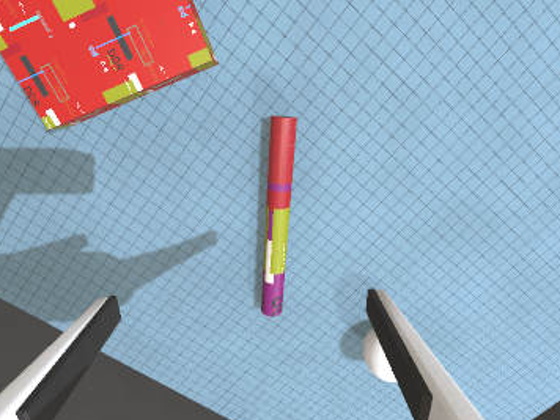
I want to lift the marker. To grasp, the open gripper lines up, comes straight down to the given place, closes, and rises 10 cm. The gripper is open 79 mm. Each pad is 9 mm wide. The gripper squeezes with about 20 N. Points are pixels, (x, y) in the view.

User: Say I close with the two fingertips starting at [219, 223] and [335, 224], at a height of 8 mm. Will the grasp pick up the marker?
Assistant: Yes.
